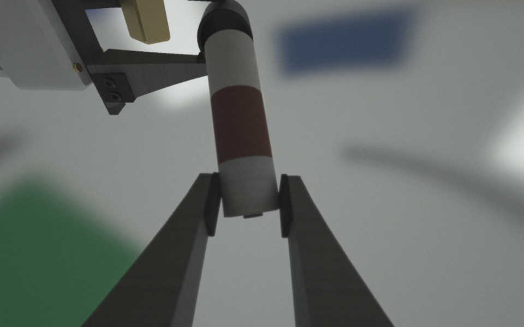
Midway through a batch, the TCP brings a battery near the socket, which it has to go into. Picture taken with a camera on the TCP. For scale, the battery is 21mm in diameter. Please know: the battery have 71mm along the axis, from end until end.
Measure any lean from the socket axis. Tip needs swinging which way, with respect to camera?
Away from the camera.

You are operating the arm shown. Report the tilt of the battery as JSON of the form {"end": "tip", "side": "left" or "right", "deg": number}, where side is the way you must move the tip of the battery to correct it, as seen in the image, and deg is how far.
{"end": "tip", "side": "right", "deg": 8.4}

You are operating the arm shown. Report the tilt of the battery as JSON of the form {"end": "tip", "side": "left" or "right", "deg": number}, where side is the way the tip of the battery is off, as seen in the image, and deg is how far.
{"end": "tip", "side": "left", "deg": 8.4}

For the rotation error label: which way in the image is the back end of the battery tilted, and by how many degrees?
Right, 8.4°

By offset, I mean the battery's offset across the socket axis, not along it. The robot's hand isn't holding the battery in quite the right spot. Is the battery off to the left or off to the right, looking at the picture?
It's off to the right.

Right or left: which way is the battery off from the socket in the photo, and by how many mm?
Right, 1.8 mm

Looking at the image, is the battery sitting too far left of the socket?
No

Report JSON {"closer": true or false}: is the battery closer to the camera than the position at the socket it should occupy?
{"closer": true}

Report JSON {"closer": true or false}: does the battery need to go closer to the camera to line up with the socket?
{"closer": false}
